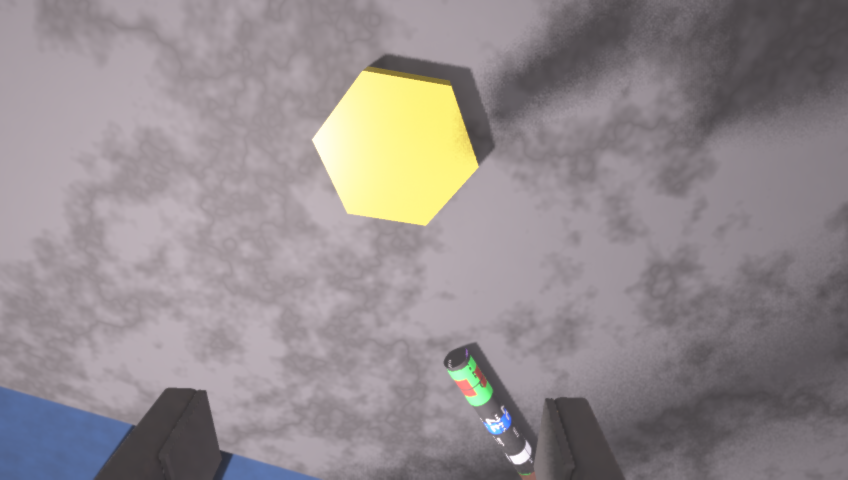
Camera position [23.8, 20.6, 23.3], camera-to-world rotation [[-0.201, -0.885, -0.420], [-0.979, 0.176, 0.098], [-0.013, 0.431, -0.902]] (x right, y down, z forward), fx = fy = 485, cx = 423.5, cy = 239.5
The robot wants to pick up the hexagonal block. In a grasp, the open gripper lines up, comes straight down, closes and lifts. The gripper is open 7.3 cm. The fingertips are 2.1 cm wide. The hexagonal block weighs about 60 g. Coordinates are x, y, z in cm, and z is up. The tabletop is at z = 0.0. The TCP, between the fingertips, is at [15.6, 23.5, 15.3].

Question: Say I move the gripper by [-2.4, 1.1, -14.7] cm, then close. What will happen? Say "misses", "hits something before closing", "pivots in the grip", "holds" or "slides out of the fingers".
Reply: misses

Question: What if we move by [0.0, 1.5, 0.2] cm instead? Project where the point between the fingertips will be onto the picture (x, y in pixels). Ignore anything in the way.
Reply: [309, 444]

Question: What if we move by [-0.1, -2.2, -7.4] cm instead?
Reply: [456, 262]
